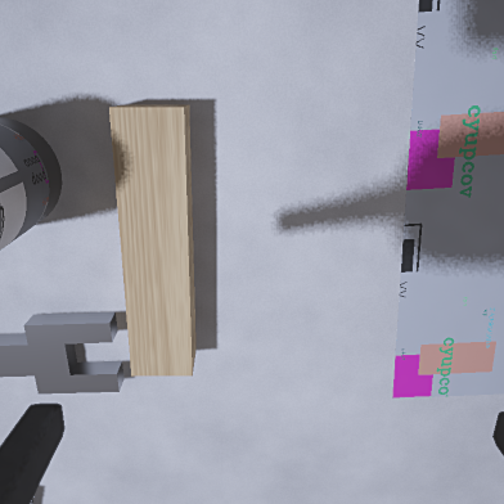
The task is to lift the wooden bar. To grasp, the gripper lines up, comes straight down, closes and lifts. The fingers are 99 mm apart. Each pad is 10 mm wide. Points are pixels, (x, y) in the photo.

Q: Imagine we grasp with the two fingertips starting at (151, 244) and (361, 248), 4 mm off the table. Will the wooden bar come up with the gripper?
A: No.
